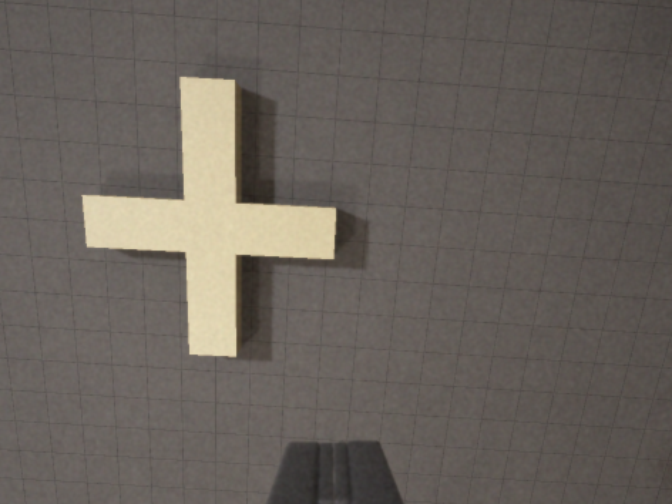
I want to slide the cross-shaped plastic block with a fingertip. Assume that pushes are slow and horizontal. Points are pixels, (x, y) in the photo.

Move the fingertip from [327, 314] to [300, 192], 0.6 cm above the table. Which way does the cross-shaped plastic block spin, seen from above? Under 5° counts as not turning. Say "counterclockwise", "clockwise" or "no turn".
counterclockwise
